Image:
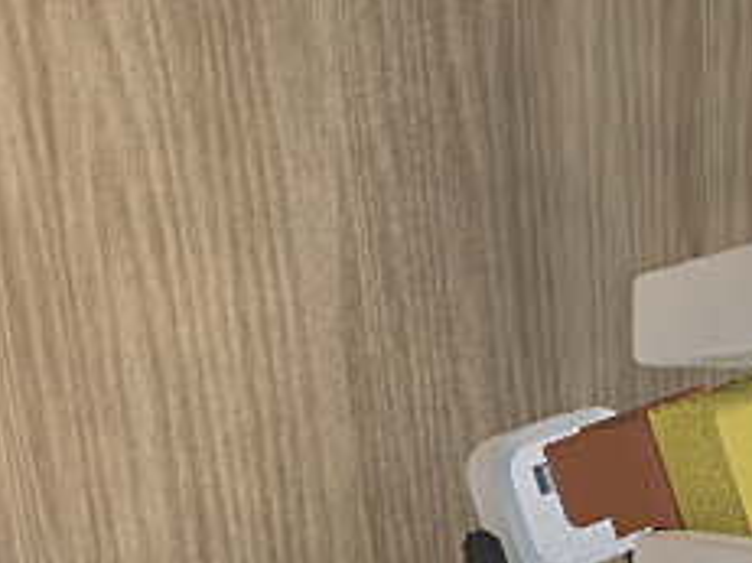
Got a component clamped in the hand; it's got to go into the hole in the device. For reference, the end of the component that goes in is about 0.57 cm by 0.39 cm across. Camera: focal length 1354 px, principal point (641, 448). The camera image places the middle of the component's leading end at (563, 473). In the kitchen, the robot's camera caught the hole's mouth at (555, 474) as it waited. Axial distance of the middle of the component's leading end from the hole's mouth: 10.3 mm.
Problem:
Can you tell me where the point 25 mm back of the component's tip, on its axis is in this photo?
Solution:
(630, 464)
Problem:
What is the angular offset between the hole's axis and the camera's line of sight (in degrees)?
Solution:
20°
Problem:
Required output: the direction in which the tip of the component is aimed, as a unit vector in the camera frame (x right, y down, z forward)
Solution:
[-0.40, 0.06, 0.92]
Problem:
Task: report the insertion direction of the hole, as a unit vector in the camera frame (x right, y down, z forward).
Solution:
[-0.40, 0.06, 0.92]
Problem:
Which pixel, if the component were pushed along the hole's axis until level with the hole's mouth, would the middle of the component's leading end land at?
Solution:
(539, 476)
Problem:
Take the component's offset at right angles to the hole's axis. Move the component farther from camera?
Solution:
Yes
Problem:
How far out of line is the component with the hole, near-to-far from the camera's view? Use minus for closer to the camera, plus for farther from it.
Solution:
-2.5 mm
